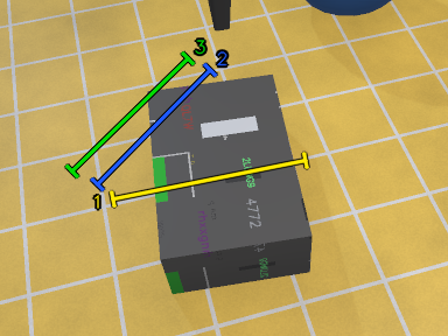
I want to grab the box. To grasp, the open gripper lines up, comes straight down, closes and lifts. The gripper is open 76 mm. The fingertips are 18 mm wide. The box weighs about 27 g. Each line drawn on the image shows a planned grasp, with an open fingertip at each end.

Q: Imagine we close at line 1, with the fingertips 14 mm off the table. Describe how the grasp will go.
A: It's held firmly, and lifts cleanly.
